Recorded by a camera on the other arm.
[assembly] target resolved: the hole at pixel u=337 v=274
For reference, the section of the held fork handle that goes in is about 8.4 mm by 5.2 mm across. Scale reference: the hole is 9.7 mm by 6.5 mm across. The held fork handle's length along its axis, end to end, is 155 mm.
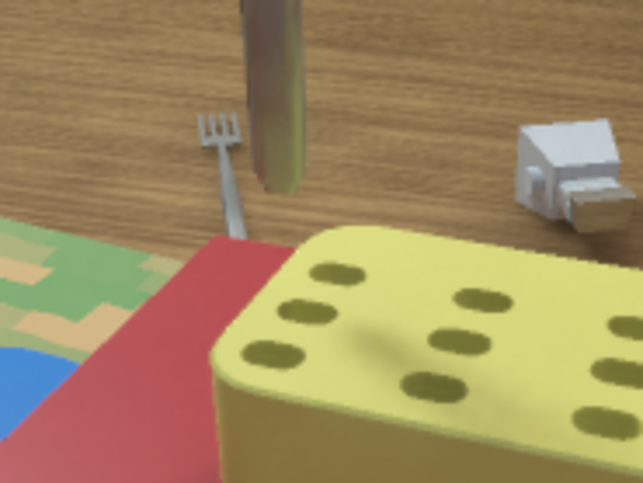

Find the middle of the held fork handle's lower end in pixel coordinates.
(281, 189)
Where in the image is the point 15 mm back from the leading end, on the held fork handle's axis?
(276, 98)
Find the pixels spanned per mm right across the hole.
6.2
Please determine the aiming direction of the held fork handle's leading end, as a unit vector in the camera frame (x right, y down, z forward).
[-0.02, 0.82, 0.57]
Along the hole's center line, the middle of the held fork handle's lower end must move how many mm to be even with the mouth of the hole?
17.5 mm
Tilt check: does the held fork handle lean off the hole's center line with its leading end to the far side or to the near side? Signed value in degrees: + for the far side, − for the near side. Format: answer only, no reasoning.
4
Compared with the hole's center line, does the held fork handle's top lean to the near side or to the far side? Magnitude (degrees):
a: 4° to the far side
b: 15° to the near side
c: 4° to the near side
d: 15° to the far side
c
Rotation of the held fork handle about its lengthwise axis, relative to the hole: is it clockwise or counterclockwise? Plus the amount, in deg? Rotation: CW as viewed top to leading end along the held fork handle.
Unclear from this view: probably between 6° counterclockwise and 35° counterclockwise. A closer look or another angle would help.
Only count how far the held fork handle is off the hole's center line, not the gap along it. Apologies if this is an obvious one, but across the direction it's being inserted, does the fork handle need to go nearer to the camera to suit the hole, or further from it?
further
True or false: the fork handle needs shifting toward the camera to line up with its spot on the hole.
False
